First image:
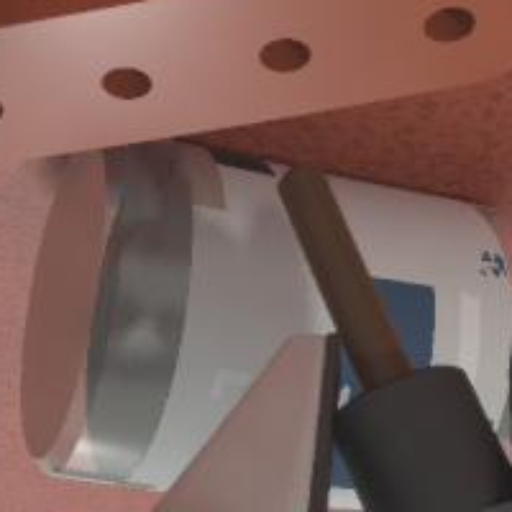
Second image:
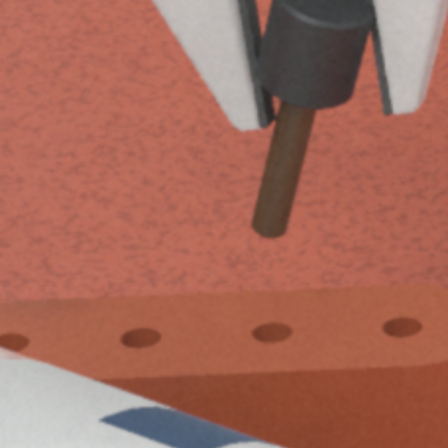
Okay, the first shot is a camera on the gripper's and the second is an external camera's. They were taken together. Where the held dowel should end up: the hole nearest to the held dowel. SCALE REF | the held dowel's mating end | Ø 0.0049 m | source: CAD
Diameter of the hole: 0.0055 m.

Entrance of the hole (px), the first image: (285, 55)
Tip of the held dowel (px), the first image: (297, 173)
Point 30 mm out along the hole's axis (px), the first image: (302, 306)
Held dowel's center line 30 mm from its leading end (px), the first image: (420, 451)
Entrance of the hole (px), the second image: (272, 332)
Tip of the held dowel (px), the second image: (267, 231)
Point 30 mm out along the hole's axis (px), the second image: (255, 135)
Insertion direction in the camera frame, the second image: [-0.02, 0.85, 0.53]
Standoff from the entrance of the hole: 15 mm
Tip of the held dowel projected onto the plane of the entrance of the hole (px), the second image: (275, 331)
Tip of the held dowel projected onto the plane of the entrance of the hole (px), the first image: (288, 53)
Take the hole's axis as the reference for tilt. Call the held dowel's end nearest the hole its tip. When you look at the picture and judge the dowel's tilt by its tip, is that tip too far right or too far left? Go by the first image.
The tip is too far left.
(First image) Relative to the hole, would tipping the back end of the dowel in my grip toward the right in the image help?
No
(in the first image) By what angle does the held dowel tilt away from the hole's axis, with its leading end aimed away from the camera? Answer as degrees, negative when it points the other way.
-5
